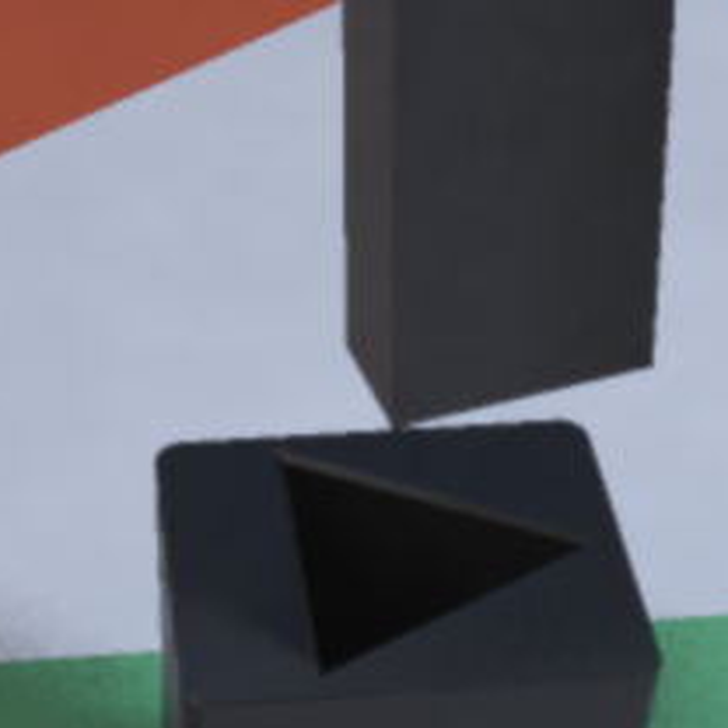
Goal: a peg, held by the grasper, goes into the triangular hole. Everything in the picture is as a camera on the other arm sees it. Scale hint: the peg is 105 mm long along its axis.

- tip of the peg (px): (463,379)
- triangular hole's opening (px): (396,551)
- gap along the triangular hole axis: 23.8 mm
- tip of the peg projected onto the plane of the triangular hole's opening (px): (447,537)
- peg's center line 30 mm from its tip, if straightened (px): (486,144)
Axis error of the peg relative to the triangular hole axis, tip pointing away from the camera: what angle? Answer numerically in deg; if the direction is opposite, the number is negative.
-20.5
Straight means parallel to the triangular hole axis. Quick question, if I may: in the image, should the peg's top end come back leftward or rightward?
It should come back 4.3° rightward.
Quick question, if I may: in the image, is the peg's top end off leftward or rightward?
It is off 4.3° leftward.
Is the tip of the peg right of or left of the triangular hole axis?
right
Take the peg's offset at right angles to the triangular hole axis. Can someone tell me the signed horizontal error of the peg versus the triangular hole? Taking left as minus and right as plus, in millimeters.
+6.3 mm
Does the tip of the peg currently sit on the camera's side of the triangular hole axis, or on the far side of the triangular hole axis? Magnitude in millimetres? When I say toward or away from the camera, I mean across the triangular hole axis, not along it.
far side, 3.5 mm
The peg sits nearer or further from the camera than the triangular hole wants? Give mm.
Further, 3.5 mm.
